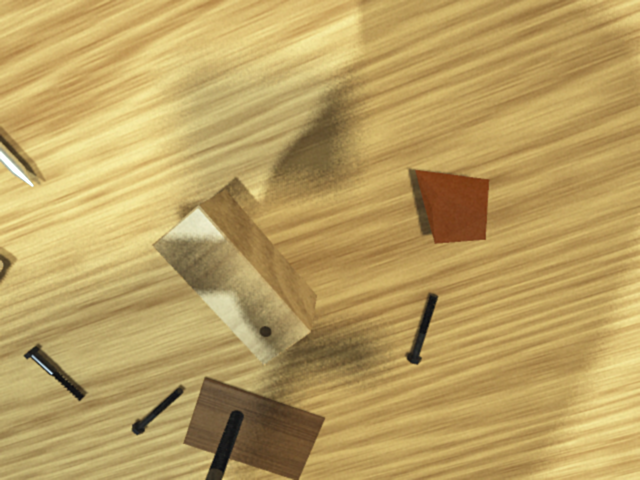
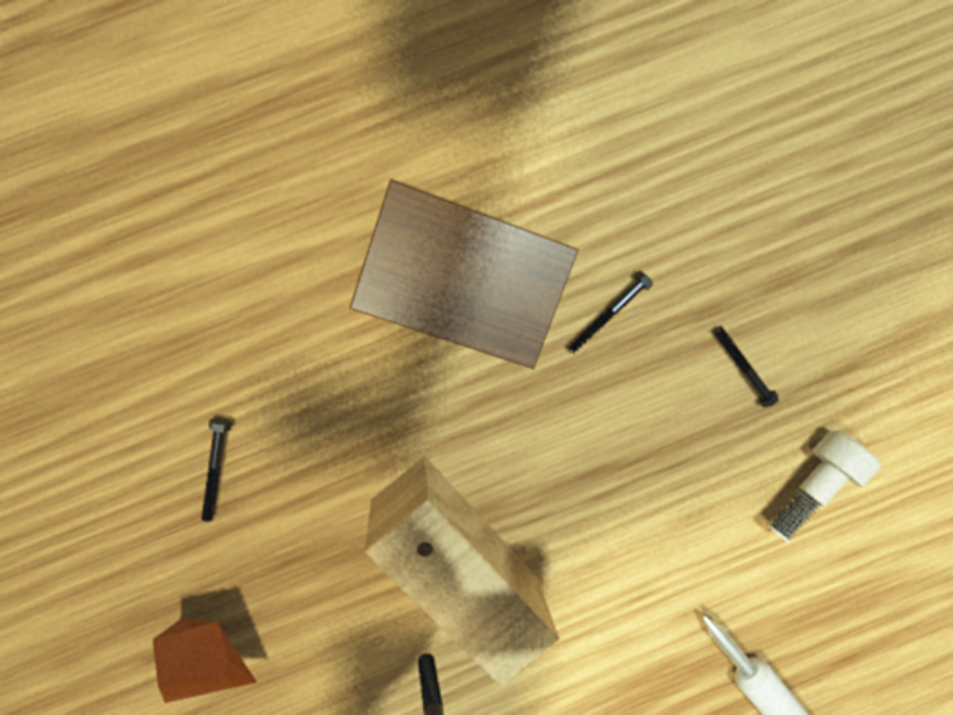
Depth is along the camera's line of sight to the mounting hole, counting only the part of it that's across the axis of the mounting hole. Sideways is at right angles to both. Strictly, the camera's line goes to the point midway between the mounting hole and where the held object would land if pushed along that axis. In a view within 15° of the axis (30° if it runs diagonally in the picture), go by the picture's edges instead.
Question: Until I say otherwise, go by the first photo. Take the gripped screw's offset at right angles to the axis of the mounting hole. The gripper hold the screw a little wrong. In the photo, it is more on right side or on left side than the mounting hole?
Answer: Right side
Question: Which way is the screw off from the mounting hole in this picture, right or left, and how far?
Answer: Right, 0.8 mm
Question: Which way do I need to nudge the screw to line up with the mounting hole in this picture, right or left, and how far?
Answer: Left, 0.8 mm
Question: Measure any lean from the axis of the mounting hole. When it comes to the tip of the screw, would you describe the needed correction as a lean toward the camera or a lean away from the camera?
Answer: Away
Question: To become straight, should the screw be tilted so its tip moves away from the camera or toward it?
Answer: It should be tilted so its tip moves away from the camera.
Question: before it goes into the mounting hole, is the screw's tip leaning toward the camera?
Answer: yes
